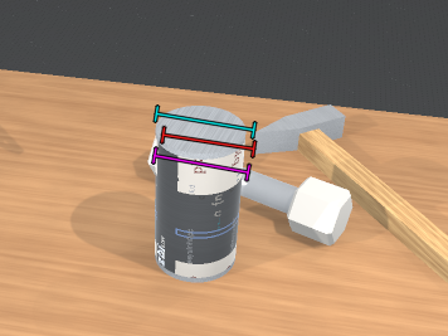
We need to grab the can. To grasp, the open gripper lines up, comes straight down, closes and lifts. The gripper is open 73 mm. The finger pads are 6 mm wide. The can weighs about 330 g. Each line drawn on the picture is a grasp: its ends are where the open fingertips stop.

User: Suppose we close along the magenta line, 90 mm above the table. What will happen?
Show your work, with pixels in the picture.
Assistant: Open fingertips: [154, 155] and [248, 172]
Way in: clear.
The fingers overlap it by 32 mm from their tips.
Width at the pads: 65 mm
Once gripped, the pads press on it head-on.
Weight: about 330 g
Center of mass: [197, 195], 2 mm horizontally from the middle of where it's gripped
The pads can hold that.
Answer: It's held firmly, and lifts cleanly.
